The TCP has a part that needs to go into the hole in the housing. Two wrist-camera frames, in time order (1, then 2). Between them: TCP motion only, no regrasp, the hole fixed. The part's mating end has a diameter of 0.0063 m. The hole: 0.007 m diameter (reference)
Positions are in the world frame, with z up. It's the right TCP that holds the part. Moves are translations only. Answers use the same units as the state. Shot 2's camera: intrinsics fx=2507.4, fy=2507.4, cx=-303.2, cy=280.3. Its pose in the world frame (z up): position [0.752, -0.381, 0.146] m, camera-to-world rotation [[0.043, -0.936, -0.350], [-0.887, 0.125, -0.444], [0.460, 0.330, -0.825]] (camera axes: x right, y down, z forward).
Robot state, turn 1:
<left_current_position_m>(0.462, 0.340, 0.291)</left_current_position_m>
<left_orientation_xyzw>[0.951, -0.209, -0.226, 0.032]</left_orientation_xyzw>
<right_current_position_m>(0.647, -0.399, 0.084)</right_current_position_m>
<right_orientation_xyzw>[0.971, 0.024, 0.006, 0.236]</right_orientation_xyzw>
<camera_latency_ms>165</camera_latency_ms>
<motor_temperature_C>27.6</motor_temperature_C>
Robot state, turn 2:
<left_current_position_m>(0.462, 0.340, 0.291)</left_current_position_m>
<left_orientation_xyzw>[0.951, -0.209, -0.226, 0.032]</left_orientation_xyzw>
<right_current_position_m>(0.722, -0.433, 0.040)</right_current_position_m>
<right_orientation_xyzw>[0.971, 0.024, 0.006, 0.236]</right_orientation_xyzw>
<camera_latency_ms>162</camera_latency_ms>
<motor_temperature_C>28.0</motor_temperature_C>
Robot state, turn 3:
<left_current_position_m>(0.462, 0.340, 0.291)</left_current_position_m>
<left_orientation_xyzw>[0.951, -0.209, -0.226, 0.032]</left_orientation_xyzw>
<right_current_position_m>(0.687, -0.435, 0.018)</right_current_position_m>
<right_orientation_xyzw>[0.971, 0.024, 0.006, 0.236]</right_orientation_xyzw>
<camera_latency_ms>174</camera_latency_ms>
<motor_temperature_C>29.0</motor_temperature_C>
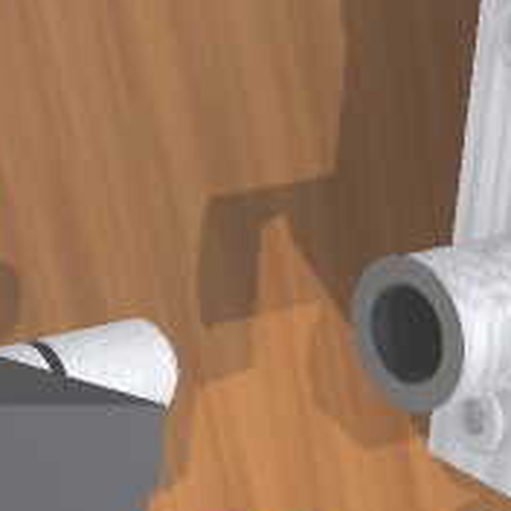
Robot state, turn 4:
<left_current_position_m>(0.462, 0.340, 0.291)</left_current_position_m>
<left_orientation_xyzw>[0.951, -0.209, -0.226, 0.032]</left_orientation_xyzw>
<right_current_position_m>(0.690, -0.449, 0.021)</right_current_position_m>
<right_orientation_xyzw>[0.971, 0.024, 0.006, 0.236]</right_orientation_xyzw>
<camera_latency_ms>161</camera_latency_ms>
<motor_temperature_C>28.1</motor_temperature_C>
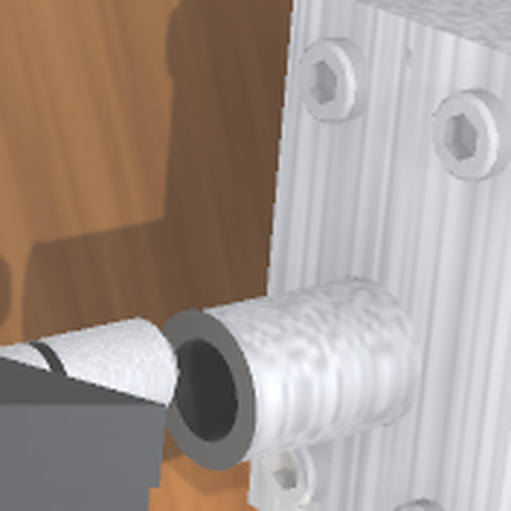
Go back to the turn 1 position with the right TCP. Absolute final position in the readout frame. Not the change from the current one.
(0.647, -0.399, 0.084)
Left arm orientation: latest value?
[0.951, -0.209, -0.226, 0.032]
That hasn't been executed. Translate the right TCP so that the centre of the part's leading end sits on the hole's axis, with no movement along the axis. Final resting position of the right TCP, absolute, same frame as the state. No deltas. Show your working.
Now at (0.690, -0.449, 0.021)
Move by (-0.002, 0.000, 0.002)
x: 0.690 - 0.002 = 0.688
y: -0.449 + 0.000 = -0.449
z: 0.021 + 0.002 = 0.023
Final answer: (0.688, -0.449, 0.023)
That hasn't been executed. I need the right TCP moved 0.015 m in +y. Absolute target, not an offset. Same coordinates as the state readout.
(0.690, -0.434, 0.021)
